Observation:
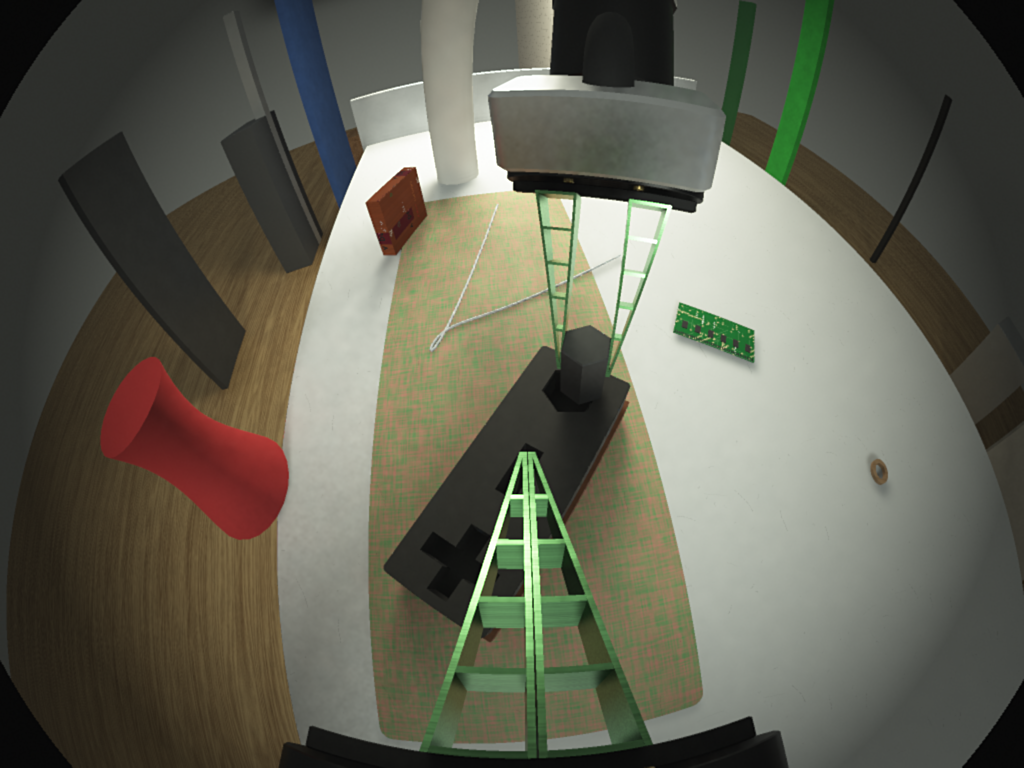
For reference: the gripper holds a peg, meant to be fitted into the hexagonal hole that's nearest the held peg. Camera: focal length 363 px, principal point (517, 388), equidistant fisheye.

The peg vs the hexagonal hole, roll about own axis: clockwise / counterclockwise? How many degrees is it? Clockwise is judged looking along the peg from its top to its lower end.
17° counterclockwise
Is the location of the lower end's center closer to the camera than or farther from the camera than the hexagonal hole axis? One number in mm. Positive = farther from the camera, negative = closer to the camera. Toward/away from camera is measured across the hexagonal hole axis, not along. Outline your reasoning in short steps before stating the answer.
Lower end at (582, 385), hexagonal hole at (570, 390)
Gap along the axis ≈ 2.1 mm
Pushed straight in, it lands at (582, 387)
Its miss has a component of 5.3 px farther from the camera
Scale that way ≈ 1.27 px/mm
Offset = 5.3 / 1.27 = 4.2 mm
So: 4.2
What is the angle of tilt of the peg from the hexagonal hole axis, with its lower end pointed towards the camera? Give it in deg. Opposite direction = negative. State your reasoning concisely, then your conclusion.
Lower end at (582, 385)
30 mm back along its center line: (585, 357)
If it were straight, that would be at (587, 357)
The difference has a component of 1.1 px closer to the camera
At about 1.34 px/mm, that's 1.1 / 1.34 = 0.8 mm
Its top leans asin(0.8 / 30) = 2° that way, so its lower end points farther from the camera
So: -2
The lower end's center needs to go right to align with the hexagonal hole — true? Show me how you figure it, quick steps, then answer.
Lower end at (582, 385), hexagonal hole at (570, 390)
Gap along the axis ≈ 2.1 mm
Pushed straight in, it lands at (582, 387)
Its miss has a component of 10.9 px right
Scale that way ≈ 1.52 px/mm
Offset = 10.9 / 1.52 = 7.2 mm
So: no
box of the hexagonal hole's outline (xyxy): [544, 371, 595, 411]
